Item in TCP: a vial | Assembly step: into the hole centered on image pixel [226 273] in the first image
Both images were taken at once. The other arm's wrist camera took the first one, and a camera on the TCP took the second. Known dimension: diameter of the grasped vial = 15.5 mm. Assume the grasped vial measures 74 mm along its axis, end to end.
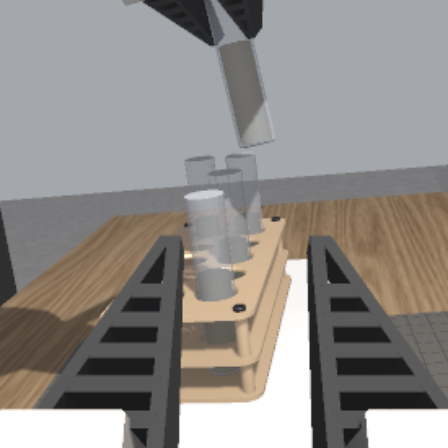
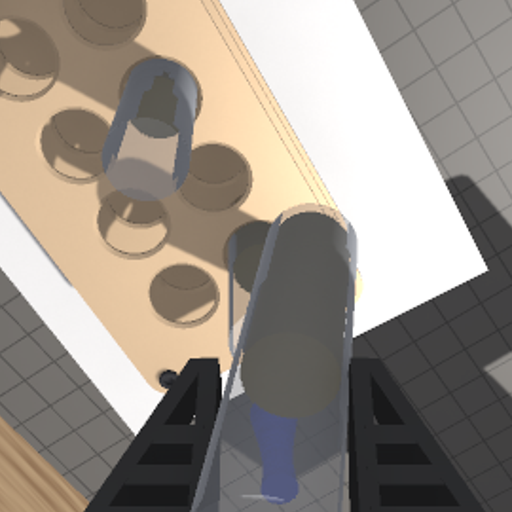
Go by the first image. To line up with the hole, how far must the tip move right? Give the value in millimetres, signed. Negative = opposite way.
-19.4

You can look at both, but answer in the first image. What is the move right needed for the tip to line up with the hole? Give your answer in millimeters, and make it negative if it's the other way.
-19.4

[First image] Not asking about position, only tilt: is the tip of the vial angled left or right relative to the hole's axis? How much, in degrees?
6.7° right

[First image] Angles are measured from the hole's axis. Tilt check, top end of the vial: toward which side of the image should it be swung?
Right

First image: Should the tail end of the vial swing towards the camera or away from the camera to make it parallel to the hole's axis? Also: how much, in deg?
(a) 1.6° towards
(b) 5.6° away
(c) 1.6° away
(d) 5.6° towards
d

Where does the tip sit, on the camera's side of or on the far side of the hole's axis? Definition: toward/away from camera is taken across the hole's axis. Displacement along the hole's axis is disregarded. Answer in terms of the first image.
camera's side

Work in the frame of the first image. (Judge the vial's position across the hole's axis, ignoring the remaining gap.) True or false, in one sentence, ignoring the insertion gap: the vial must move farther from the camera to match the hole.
True, it must move farther from the camera.

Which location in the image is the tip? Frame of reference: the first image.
(257, 144)

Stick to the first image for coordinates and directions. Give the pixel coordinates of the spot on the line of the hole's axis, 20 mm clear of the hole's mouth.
(220, 229)

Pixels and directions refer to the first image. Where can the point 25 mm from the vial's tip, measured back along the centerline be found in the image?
(243, 84)

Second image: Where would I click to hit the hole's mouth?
(213, 179)

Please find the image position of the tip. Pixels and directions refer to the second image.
(312, 243)

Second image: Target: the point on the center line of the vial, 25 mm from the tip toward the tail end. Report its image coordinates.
(300, 314)

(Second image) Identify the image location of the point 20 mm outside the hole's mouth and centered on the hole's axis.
(211, 213)

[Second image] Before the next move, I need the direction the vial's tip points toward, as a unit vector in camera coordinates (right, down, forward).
[0.10, -0.47, 0.88]

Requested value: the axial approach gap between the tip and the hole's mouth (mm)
55.3

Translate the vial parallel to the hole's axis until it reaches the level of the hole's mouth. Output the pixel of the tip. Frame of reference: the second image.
(291, 140)

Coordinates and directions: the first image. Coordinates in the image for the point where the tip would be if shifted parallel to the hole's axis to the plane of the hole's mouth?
(271, 272)
